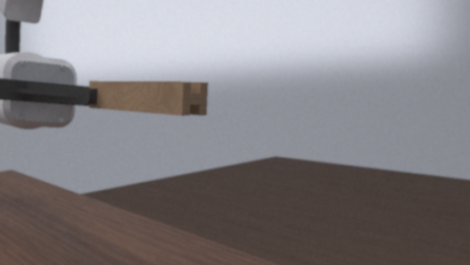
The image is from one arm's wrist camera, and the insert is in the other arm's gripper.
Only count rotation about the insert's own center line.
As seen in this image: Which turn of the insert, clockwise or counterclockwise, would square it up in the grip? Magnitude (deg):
Clockwise, 4°
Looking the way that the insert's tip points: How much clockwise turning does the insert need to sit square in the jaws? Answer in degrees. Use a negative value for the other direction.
-4
